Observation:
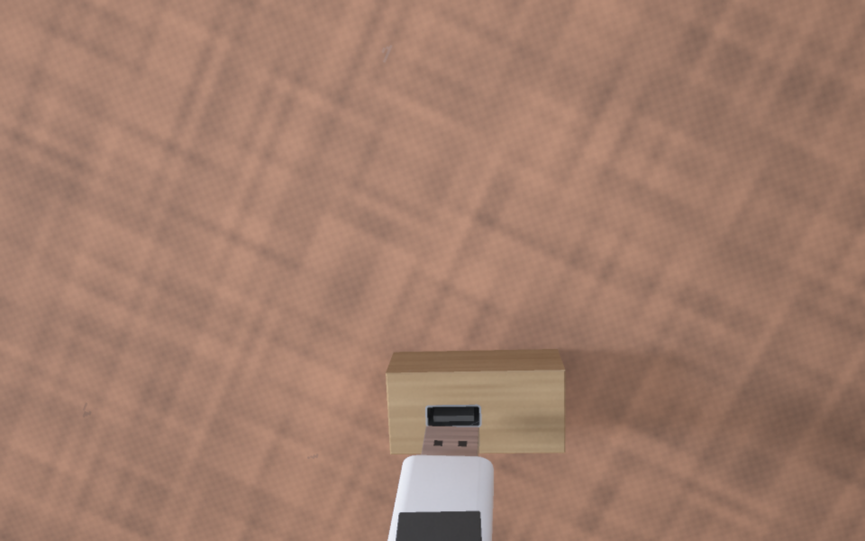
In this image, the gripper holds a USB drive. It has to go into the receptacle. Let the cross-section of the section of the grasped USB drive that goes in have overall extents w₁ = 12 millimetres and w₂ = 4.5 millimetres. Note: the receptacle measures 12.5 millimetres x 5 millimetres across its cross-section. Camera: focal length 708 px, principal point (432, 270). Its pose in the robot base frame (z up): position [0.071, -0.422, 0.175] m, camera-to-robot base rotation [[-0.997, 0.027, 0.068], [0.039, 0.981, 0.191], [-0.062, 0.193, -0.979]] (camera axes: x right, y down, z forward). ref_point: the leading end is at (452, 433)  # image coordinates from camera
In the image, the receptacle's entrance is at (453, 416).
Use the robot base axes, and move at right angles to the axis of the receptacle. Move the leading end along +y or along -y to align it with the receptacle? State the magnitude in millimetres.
0.2 mm -y
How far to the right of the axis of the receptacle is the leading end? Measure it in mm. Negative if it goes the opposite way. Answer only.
0.2
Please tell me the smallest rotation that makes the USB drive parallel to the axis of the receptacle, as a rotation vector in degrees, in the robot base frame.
[17, -3, 0]
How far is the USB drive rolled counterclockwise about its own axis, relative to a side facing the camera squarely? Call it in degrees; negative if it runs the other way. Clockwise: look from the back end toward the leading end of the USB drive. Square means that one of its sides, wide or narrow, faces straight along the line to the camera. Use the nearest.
8
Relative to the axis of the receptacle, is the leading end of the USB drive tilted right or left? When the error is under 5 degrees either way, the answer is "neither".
neither
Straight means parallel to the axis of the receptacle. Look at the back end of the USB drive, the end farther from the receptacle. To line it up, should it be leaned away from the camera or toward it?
Toward it
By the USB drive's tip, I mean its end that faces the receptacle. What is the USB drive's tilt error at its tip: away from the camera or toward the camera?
The tip is off by 17° toward the camera.
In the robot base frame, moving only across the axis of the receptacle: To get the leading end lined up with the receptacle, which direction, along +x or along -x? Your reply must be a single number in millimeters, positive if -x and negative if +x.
-0.2
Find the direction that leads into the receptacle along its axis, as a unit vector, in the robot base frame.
[0.00, 0.00, -1.00]
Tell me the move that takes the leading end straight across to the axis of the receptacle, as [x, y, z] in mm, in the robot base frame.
[0.2, -0.2, 0.0]
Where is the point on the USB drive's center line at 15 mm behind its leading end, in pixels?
(447, 482)
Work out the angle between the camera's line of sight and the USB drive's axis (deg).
41
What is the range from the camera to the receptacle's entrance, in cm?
17.2 cm
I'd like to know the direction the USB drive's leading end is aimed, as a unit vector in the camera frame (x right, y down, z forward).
[0.10, -0.47, 0.88]
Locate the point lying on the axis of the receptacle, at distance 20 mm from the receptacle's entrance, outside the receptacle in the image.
(450, 454)
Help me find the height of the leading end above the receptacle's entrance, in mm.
9.3
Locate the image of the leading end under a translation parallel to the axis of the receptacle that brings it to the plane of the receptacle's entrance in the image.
(454, 417)
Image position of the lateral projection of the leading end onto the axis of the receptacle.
(452, 432)
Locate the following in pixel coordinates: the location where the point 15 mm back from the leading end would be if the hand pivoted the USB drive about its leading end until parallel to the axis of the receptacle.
(450, 464)
